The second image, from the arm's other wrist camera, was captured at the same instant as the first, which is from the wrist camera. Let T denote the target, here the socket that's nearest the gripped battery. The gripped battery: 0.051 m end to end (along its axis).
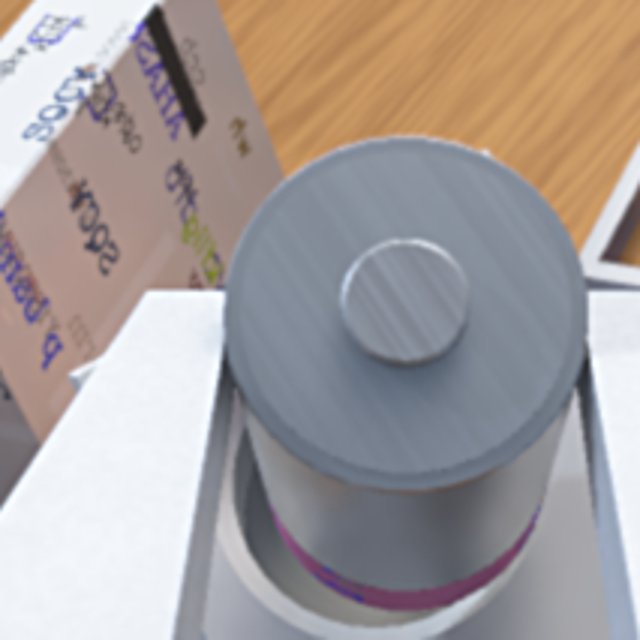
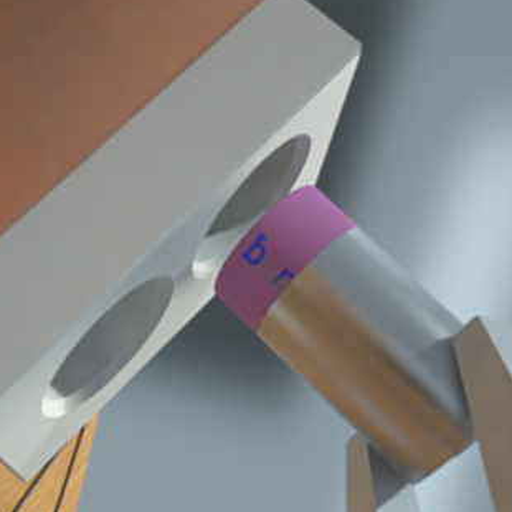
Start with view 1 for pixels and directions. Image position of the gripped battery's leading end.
(405, 466)
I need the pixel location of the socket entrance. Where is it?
(376, 471)
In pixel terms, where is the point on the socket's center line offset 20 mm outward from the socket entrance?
(367, 407)
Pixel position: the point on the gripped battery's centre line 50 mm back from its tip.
(405, 305)
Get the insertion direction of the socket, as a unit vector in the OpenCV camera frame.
[0.02, 0.51, 0.86]
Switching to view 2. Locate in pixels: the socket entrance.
(252, 209)
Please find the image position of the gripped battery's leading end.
(263, 240)
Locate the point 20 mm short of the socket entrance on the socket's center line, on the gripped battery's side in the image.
(335, 280)
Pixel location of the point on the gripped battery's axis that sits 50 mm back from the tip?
(467, 434)
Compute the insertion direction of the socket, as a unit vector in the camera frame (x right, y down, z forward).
[-0.73, -0.67, 0.14]
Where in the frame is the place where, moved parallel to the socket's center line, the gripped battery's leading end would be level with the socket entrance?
(242, 223)
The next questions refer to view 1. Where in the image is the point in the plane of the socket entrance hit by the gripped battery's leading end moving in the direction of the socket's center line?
(407, 481)
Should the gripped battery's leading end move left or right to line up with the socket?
Left
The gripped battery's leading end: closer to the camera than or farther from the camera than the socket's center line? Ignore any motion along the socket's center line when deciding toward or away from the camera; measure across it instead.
Closer
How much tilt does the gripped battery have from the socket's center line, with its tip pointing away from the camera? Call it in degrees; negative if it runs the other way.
3.3
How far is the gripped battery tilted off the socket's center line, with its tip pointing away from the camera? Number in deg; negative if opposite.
3.3
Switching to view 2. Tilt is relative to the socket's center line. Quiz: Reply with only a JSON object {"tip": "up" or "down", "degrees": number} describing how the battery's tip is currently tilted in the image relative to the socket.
{"tip": "up", "degrees": 2.9}
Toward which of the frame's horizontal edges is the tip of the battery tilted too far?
Toward the top edge
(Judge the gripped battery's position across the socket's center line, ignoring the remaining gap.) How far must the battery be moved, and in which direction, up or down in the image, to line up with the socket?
3.0 mm up
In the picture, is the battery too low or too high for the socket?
It's too low in the picture.
